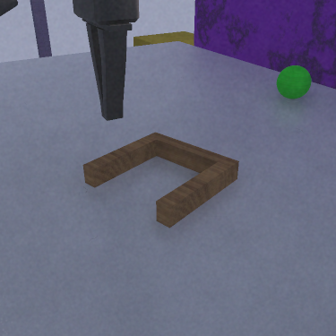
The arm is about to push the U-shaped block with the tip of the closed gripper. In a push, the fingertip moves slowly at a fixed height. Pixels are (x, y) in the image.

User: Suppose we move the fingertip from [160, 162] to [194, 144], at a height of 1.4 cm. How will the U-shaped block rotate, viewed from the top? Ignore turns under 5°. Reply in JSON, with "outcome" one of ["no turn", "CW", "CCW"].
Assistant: {"outcome": "CW"}
